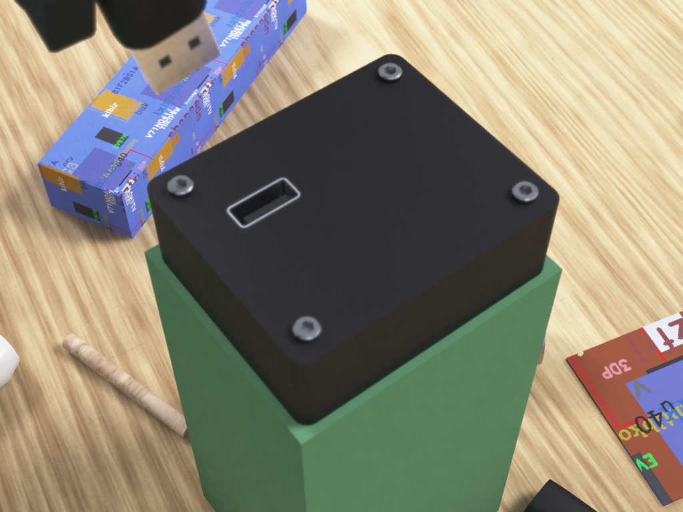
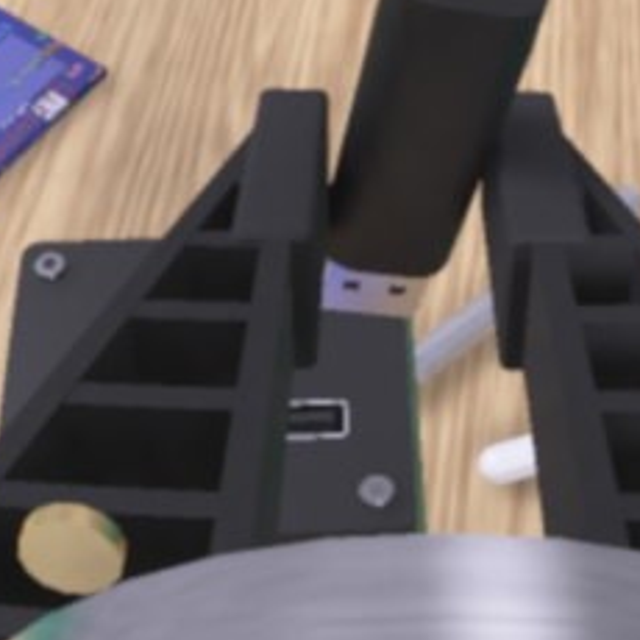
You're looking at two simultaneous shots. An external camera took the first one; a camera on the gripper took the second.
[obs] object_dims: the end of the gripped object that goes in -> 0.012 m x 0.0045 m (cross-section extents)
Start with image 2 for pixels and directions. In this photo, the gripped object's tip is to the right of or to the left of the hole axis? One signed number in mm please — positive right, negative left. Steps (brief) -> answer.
Tip at (365, 297), hole at (300, 419)
Gap along the axis ≈ 37.4 mm
Pushed straight in, it lands at (373, 436)
Its miss has a component of 70.5 px right
Scale that way ≈ 6.97 px/mm
Offset = 70.5 / 6.97 = 10.1 mm
=> 10.1

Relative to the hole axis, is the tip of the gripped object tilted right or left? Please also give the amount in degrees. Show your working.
Tip at (365, 297)
30 mm back along its center line: (418, 139)
If it were straight, that would be at (357, 137)
The difference has a component of 60.7 px right
At about 9.92 px/mm, that's 60.7 / 9.92 = 6.1 mm
Its rear end leans asin(6.1 / 30) = 12° that way, so its tip points left
=> Left, 12°

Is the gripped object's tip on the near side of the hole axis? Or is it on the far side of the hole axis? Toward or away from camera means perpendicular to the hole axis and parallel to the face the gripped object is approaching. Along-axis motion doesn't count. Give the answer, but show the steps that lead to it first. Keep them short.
Image 2: tip at (365, 297), hole at (300, 419)
Image 1: tip at (183, 67), hole at (263, 202)
Let g be the gap along the axis, d the offset away from image 2's camera, and s the offset to the right in image 2
s ≈ 10.1 mm
In image 2 it looks 13.2 mm out along the axis: 0.46 g + 0.89 d - 0.05 s = 13.2
In image 1 it looks 22.1 mm out along the axis: 0.64 g - 0.63 d - 0.43 s = 22.1
Solving: g = 37.4 mm, d = -3.9 mm
=> Near side

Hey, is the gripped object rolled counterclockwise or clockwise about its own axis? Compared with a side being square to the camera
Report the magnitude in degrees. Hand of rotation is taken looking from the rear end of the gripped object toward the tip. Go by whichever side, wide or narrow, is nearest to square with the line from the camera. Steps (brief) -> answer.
Across its tip, its midline runs from (315, 292) to (415, 303)
Square to the camera, that would run from (317, 282) to (413, 313)
So it's rolled about 14° counterclockwise
=> Counterclockwise, 14°
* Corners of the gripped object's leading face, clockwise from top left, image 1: (144, 79), (208, 39), (222, 55), (158, 96)
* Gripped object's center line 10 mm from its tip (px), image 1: (163, 24)
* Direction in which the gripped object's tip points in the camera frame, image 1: [0.17, 0.49, 0.86]
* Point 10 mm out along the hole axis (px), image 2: (295, 387)
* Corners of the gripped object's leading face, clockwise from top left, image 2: (316, 276), (415, 287), (415, 319), (315, 308)
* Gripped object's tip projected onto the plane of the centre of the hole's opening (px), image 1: (207, 218)
